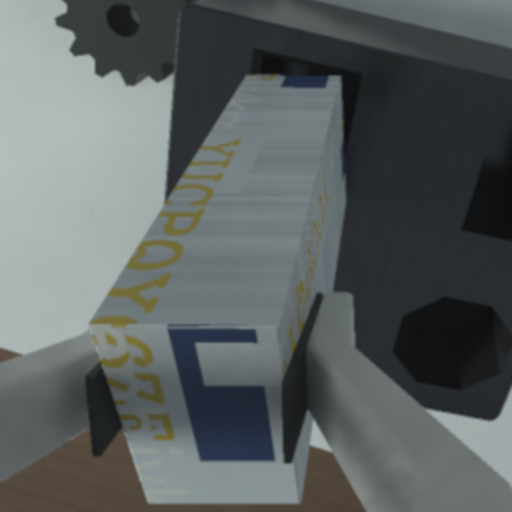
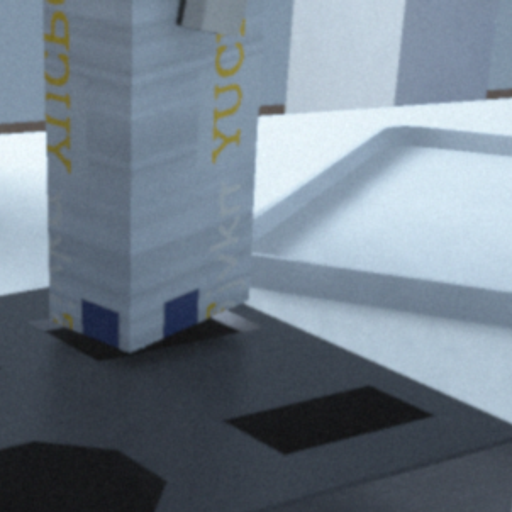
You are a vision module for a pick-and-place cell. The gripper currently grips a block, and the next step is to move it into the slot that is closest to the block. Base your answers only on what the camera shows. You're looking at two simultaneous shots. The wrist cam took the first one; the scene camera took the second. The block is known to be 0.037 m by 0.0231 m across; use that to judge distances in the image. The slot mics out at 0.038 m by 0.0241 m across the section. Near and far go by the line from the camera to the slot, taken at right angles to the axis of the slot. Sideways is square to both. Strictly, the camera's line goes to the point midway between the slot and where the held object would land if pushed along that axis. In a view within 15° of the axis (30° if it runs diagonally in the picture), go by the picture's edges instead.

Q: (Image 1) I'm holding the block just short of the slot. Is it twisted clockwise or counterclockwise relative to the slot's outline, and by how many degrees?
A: Counterclockwise, 12 degrees.
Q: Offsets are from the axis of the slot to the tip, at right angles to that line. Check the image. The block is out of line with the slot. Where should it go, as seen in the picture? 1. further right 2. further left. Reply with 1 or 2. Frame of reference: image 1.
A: 2
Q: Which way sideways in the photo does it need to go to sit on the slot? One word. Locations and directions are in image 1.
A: left
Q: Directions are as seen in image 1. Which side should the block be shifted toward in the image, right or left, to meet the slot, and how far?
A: Left, 1.6 mm
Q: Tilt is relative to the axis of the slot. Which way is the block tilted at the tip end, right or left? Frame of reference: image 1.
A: Left
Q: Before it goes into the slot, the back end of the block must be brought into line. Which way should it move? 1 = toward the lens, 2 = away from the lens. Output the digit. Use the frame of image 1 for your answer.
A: 1
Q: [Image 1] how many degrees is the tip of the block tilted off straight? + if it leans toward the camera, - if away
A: +3°
